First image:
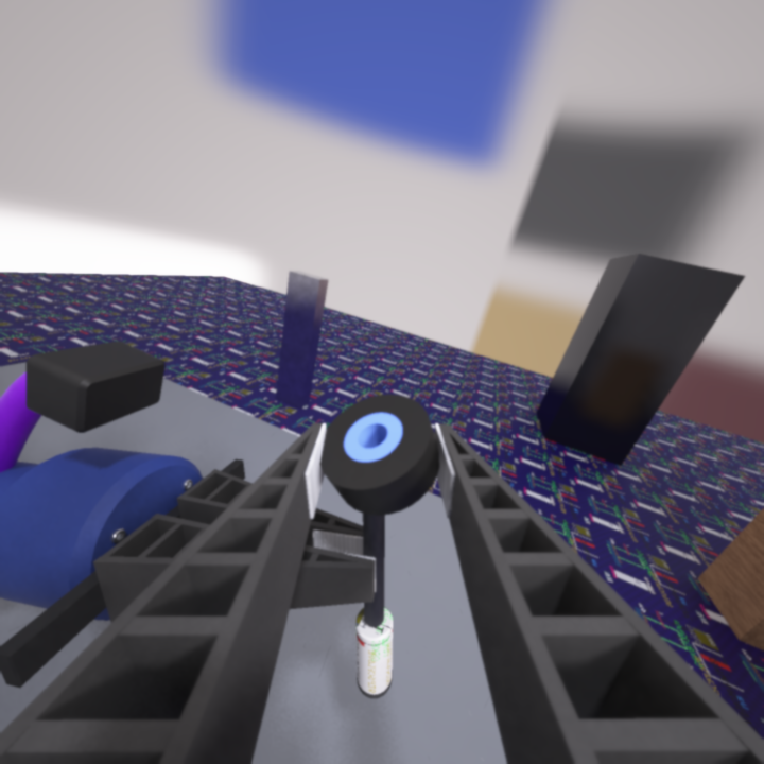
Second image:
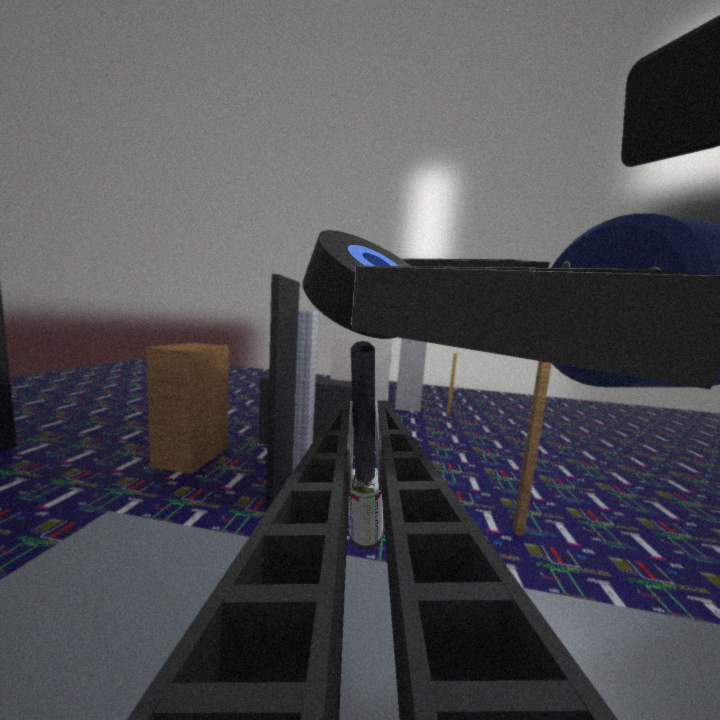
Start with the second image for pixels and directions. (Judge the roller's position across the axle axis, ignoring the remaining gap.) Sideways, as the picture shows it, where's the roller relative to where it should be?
Too far left
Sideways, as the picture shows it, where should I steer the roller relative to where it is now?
Further right
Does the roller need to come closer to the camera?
Yes.
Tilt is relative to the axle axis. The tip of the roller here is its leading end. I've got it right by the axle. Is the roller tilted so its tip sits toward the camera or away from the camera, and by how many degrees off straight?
Tip away from the camera, 15.6°
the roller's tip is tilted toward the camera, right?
no
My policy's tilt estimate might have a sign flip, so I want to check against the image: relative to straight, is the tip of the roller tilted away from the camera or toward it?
The tip is tilted away from the camera.
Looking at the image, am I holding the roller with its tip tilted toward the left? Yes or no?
Yes
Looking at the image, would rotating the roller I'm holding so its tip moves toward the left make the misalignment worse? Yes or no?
Yes
